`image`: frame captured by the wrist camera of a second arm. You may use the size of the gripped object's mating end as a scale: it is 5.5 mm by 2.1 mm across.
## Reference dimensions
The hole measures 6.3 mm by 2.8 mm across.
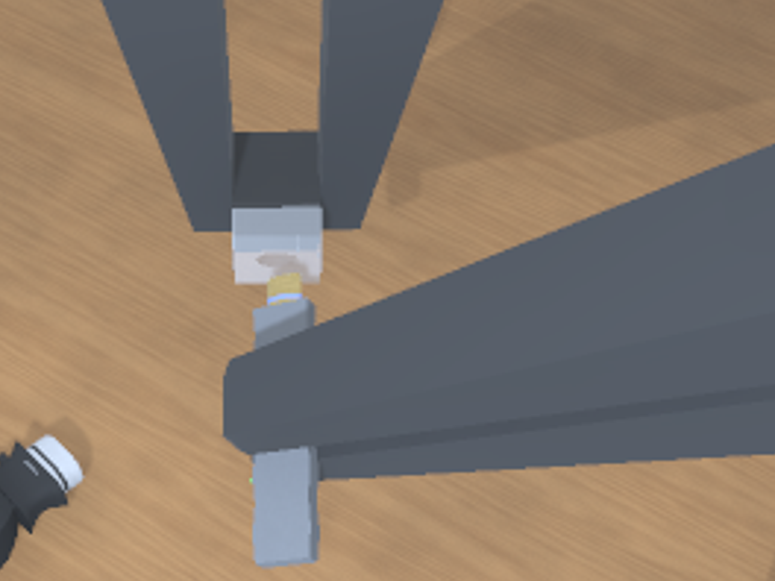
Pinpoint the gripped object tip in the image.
[284, 278]

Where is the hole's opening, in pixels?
[277, 260]

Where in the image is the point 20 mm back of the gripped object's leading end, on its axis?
[285, 403]

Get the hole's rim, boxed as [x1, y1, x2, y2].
[256, 253, 297, 266]

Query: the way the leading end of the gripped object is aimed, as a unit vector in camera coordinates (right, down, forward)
[-0.01, -0.96, 0.27]

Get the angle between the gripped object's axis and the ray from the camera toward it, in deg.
61.2

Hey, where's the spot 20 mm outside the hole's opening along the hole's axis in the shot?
[278, 363]

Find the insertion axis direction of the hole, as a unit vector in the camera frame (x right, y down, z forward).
[-0.01, -0.86, 0.51]

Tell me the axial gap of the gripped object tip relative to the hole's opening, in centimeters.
0.49

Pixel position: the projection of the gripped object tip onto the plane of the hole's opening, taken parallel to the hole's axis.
[283, 253]

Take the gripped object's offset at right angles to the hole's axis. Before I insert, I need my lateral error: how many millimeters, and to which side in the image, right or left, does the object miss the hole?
1.0 mm, right

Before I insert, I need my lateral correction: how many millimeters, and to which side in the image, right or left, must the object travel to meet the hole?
1.0 mm, left

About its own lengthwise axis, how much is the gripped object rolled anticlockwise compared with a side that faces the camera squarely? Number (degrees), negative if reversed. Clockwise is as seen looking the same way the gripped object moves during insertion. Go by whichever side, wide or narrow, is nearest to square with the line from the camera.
23.7

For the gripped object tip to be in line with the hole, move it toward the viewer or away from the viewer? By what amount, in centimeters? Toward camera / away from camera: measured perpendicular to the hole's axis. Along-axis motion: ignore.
0.13 cm away

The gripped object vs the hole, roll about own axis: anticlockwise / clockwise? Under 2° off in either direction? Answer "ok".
anticlockwise

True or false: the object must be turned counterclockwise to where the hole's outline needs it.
False

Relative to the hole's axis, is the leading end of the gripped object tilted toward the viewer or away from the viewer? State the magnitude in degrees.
15.1° toward

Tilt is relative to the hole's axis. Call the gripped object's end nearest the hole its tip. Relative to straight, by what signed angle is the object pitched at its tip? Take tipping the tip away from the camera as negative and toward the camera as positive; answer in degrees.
+15.1°
